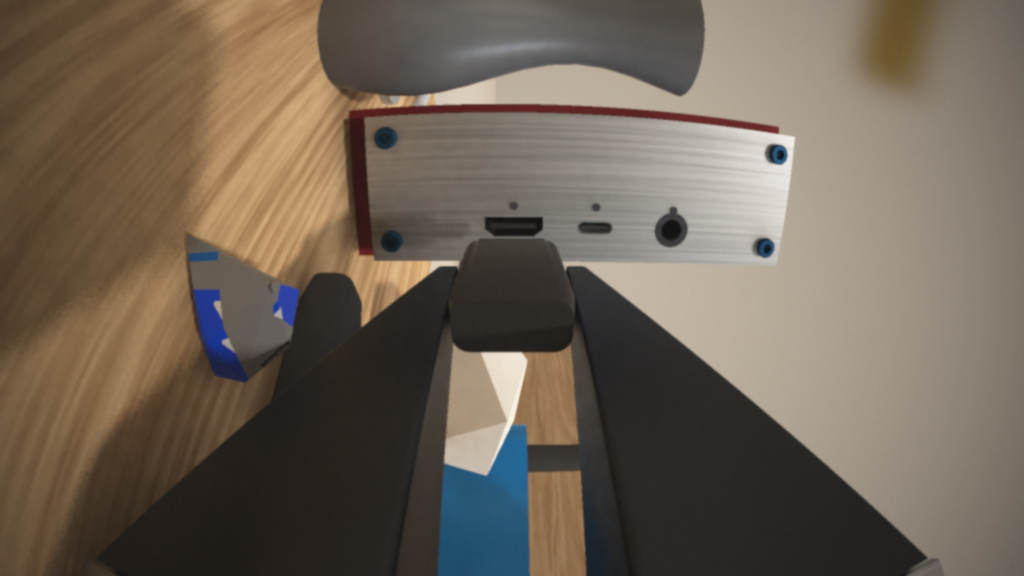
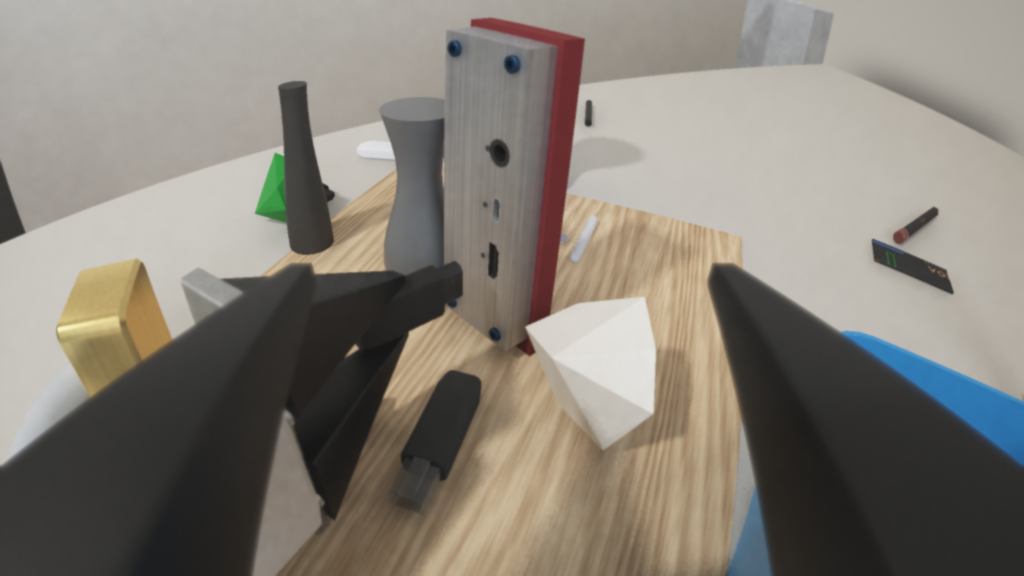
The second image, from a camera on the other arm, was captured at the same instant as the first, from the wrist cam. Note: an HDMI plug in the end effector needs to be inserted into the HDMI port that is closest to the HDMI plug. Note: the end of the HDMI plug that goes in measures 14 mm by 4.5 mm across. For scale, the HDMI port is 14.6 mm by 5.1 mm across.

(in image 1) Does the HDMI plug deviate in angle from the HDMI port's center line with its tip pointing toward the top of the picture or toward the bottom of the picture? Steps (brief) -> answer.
Tip at (511,248)
30 mm back along its center line: (512,299)
If it were straight, that would be at (511,304)
The difference has a component of 5.8 px toward the top of the picture
At about 5.88 px/mm, that's 5.8 / 5.88 = 1.0 mm
Its back end leans asin(1.0 / 30) = 2° that way, so its tip points toward the bottom of the picture
Final answer: down
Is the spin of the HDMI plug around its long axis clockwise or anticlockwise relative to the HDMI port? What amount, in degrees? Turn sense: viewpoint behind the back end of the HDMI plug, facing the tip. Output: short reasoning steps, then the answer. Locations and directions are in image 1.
Across its tip, its midline runs from (479,248) to (543,248)
Matched to the HDMI port, that would run from (479,248) to (543,248)
So it's rolled about 0°
Final answer: 0°
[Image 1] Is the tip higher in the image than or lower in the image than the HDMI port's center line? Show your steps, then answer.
Tip at (511,248), HDMI port at (513,226)
Gap along the axis ≈ 16.2 mm
Pushed straight in, it lands at (511,229)
Its miss has a component of 2.6 px toward the bottom of the picture
Scale that way ≈ 3.84 px/mm
Offset = 2.6 / 3.84 = 0.7 mm
Final answer: lower
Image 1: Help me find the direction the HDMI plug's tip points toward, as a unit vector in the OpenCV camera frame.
[0.00, -0.35, 0.94]
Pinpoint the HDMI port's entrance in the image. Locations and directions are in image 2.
(493,261)
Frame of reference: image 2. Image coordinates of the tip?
(459,280)
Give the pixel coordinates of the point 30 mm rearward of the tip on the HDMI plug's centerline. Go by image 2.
(383,314)
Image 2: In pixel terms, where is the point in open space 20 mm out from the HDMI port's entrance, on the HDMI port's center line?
(449,282)
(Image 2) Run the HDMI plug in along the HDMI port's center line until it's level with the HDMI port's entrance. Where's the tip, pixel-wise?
(494,263)
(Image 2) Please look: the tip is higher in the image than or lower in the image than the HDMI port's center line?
lower
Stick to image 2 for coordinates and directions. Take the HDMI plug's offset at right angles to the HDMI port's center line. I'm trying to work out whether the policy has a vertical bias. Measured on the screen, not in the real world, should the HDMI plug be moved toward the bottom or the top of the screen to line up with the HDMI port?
Top
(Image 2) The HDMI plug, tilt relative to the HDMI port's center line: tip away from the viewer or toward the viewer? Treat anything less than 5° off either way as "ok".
ok
